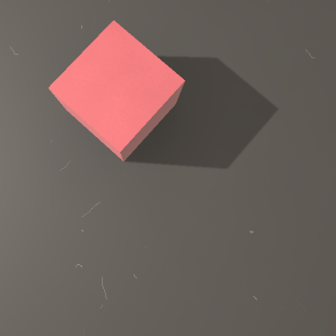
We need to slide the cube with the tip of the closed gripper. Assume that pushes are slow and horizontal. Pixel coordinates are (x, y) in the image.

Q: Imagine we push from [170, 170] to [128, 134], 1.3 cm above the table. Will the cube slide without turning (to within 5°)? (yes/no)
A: no
